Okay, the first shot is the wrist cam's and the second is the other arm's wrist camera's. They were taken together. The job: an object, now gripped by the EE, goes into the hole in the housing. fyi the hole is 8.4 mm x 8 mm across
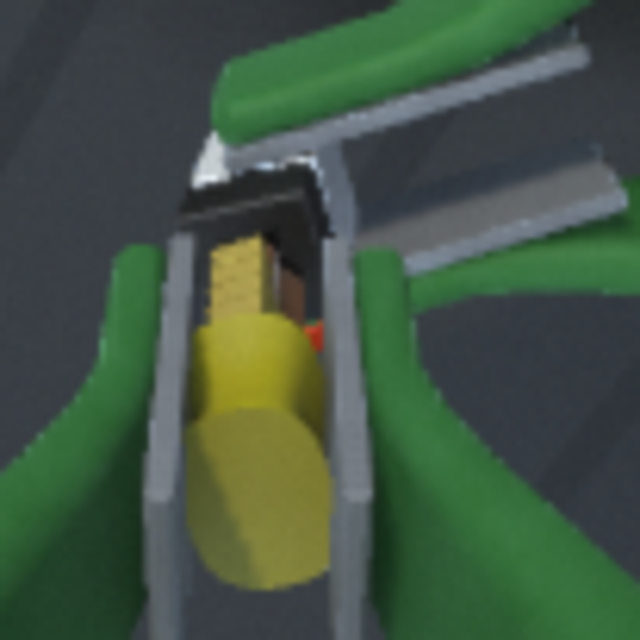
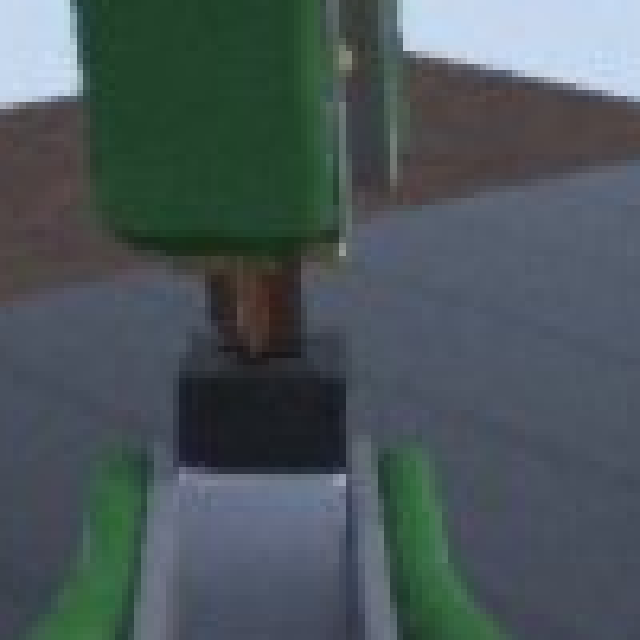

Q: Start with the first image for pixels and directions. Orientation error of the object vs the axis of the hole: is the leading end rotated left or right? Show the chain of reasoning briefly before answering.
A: Leading end at (259, 271)
30 mm back along its center line: (258, 470)
If it were straight, that would be at (207, 453)
The difference has a component of 53.9 px right
At about 14.01 px/mm, that's 53.9 / 14.01 = 3.8 mm
Its tail end leans asin(3.8 / 30) = 7° that way, so its leading end points left
Answer: Left
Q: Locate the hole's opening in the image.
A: (258, 268)
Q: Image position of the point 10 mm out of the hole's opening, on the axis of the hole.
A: (243, 320)
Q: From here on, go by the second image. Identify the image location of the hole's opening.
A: (265, 349)
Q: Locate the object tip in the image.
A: (263, 343)
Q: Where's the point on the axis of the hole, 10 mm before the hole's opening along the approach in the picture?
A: (265, 218)
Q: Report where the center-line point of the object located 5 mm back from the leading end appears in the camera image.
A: (258, 280)
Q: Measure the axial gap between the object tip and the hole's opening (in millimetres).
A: 0.5 mm
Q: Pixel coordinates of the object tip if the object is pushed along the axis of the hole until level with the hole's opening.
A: (263, 349)
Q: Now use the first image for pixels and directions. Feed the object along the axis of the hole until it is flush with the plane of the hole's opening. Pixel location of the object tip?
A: (260, 269)
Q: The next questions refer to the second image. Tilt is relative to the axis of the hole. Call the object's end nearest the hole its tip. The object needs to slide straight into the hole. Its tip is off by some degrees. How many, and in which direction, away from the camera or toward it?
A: 6 degrees, away from the camera.
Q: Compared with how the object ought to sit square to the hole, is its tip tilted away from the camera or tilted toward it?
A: Away from the camera
